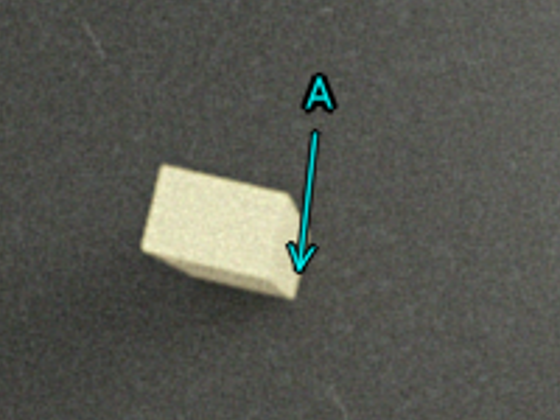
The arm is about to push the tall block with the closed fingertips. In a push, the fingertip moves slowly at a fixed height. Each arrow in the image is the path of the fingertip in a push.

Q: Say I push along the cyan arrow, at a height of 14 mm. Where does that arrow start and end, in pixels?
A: From (315, 133) to (299, 268)

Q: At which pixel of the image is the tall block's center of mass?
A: (235, 240)

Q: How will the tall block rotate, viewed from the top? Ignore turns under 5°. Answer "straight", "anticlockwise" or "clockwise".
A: clockwise
